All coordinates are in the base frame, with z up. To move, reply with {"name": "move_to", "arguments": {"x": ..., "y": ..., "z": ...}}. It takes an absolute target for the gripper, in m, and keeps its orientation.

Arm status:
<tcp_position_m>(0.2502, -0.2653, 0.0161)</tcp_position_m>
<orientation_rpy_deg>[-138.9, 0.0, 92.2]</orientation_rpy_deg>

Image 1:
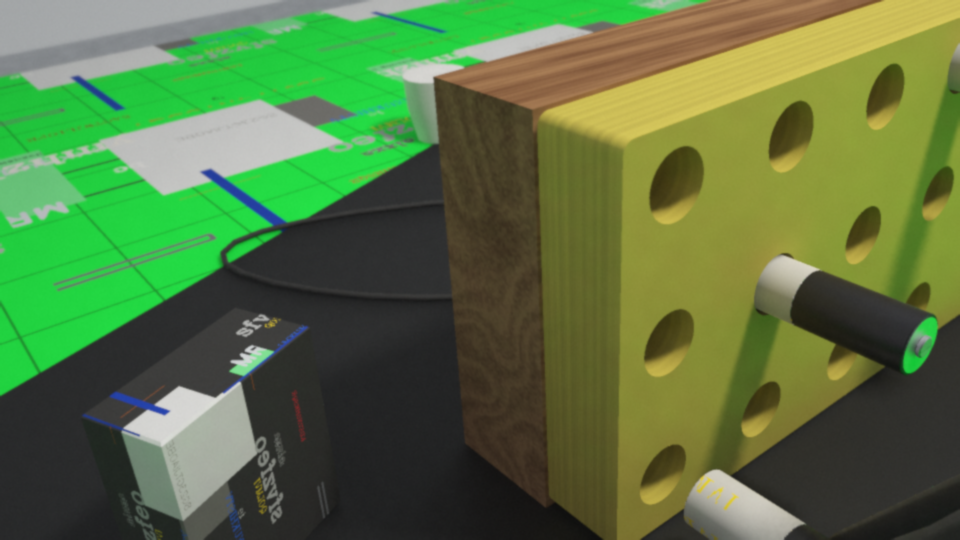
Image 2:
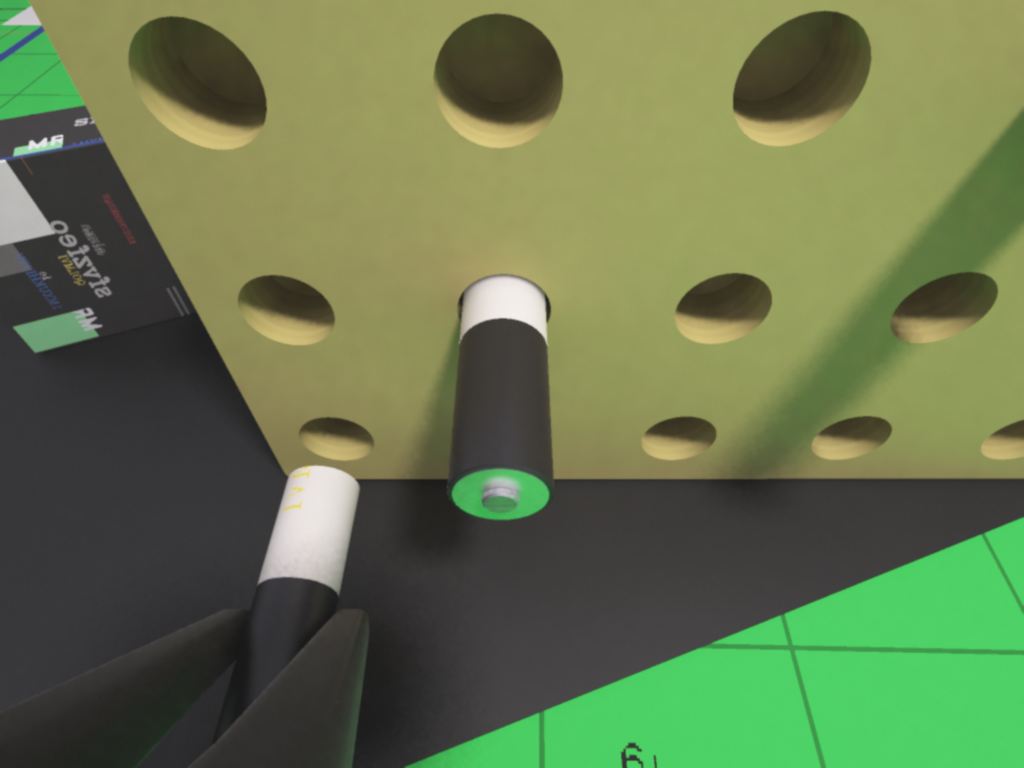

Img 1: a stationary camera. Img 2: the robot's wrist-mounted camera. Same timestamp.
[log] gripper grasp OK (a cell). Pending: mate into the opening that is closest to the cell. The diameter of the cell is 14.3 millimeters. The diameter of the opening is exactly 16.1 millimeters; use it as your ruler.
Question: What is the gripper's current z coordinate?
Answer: 0.0161 m
